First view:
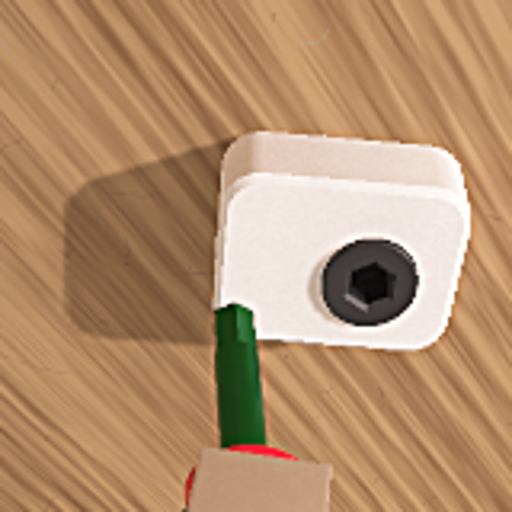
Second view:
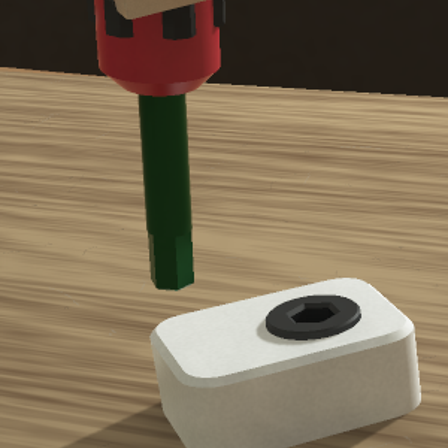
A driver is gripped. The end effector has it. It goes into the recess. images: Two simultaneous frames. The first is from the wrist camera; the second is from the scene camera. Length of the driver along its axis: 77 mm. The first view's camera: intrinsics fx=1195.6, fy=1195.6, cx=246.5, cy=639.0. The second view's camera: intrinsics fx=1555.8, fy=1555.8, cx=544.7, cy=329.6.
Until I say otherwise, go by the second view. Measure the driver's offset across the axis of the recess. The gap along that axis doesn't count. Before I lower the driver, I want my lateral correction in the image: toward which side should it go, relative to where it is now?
The right.
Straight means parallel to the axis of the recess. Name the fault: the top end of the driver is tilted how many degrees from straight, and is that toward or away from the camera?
4.8 degrees toward the camera
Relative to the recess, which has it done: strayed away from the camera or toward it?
toward
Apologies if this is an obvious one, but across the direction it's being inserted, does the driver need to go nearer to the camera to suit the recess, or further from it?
further
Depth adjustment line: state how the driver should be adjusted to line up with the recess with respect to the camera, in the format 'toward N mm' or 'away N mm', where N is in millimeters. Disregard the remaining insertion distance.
away 6.1 mm
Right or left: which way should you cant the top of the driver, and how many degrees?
Left, 5.8 degrees
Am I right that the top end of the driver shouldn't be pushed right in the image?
Yes
